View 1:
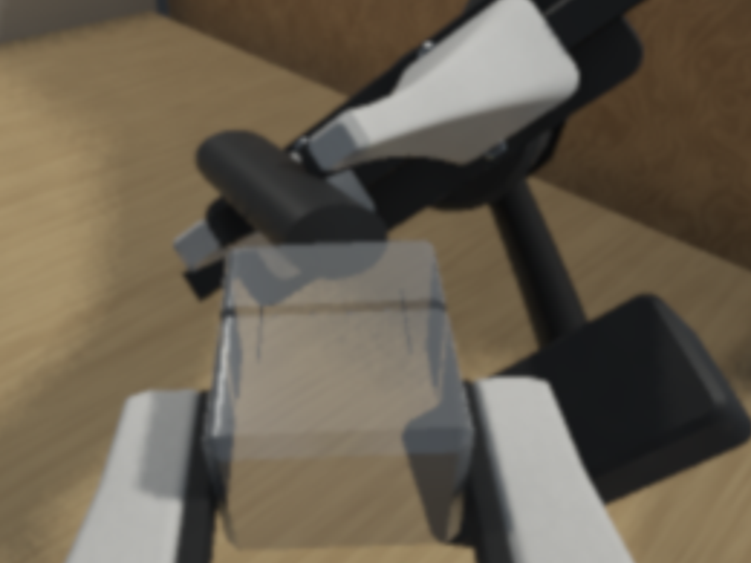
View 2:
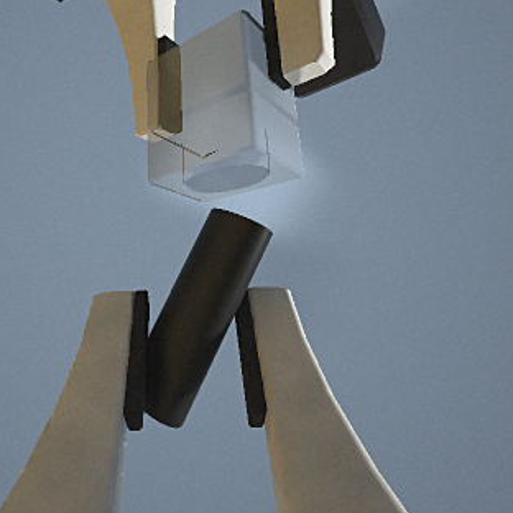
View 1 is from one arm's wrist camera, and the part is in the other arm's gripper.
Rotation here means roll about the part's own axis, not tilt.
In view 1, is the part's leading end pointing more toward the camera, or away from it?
toward

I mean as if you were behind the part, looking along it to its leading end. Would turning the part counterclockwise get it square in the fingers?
yes

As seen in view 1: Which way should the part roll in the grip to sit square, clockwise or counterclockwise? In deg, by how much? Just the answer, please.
27° clockwise

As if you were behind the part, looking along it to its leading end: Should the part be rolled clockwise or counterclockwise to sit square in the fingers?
counterclockwise
